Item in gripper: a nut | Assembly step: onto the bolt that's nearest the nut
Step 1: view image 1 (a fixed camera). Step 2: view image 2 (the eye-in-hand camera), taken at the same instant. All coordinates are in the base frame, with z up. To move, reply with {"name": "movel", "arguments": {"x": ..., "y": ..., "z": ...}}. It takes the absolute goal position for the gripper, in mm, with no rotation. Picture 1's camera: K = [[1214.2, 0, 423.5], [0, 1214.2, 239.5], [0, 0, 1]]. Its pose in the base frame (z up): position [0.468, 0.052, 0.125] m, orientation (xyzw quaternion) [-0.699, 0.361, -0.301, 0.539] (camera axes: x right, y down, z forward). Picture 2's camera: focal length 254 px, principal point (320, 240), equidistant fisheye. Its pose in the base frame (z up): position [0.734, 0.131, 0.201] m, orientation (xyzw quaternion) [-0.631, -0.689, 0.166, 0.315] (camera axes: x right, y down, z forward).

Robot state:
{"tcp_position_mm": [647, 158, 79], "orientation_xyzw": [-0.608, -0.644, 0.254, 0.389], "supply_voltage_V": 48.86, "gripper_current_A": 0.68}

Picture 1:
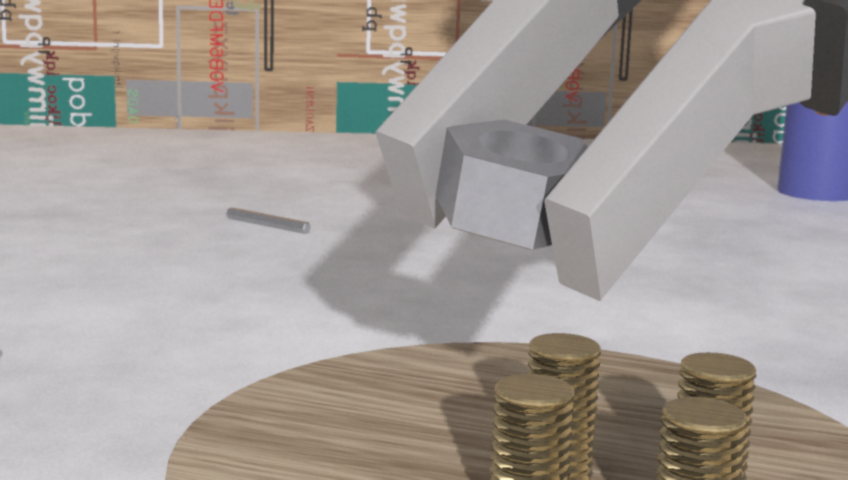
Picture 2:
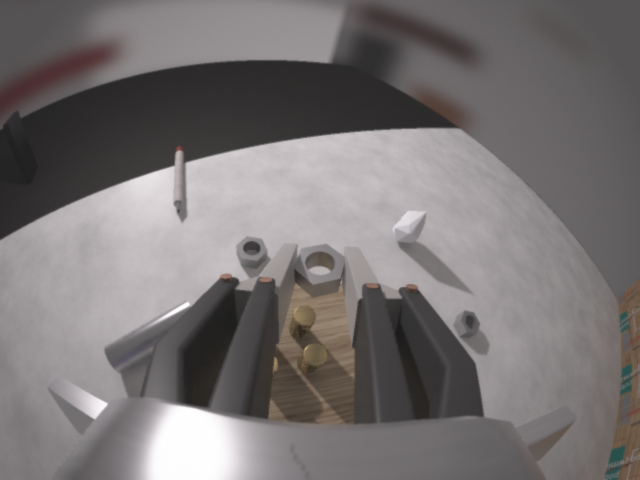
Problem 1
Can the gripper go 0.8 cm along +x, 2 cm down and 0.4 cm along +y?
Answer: {"name": "movel", "arguments": {"x": 655, "y": 162, "z": 59}}
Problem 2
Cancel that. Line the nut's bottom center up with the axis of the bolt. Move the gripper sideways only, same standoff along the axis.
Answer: {"name": "movel", "arguments": {"x": 657, "y": 156, "z": 79}}
